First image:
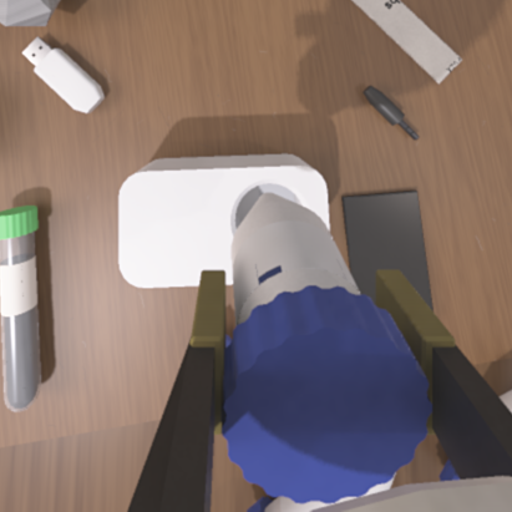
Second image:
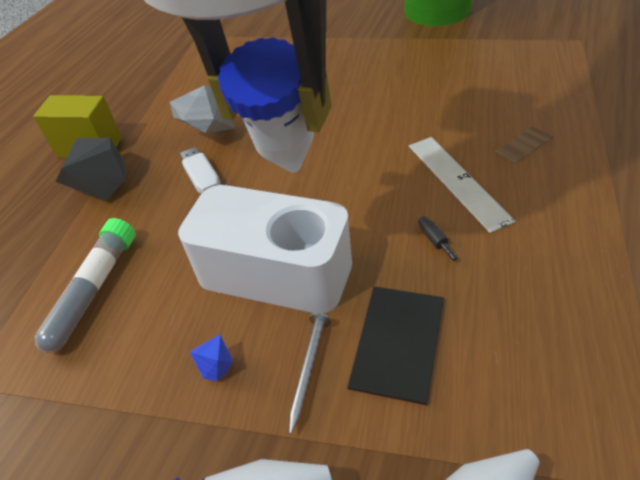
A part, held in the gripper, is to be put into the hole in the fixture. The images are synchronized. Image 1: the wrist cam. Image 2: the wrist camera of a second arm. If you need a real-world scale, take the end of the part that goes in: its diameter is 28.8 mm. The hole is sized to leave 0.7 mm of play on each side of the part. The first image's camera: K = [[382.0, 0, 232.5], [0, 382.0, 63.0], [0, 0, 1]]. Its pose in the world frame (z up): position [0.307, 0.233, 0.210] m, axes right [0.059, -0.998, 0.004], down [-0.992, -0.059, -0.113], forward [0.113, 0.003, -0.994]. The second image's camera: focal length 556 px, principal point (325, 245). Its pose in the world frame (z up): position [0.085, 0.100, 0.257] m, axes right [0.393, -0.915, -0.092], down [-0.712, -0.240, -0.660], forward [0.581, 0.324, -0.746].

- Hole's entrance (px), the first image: (270, 221)
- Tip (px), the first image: (268, 201)
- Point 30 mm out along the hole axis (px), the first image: (279, 246)
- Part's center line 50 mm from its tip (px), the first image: (300, 320)
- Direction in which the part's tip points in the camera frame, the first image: [-0.05, -0.17, 0.98]
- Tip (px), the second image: (293, 166)
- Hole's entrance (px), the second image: (297, 227)
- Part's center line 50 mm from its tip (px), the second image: (272, 103)
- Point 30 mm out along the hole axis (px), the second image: (289, 185)
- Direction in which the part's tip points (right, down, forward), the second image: [0.14, 0.42, 0.90]
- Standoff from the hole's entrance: 29 mm
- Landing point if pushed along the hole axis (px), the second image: (301, 206)
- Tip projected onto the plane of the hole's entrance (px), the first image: (261, 184)

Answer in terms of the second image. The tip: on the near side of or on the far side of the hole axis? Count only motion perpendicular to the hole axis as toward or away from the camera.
Far side

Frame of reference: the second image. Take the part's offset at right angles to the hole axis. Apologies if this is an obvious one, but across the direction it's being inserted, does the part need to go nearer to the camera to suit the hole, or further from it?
nearer

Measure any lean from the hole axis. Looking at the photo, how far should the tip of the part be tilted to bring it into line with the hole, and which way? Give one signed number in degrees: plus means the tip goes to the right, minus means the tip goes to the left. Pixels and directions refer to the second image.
-5.3°

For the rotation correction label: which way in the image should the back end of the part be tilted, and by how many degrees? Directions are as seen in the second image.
Right, 5.3°

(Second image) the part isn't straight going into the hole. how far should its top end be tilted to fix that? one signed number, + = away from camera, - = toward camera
+15.5°

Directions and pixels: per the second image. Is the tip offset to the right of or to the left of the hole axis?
Right
